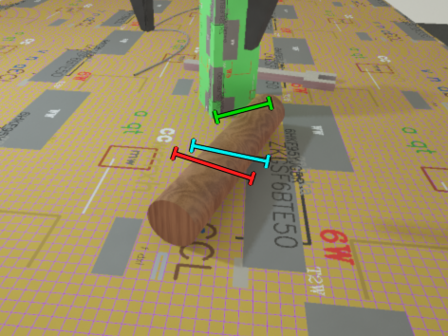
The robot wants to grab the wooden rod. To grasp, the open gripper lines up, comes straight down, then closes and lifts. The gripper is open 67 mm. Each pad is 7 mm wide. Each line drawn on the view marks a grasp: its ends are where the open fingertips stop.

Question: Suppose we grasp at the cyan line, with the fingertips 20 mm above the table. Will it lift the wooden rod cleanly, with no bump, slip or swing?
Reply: Yes
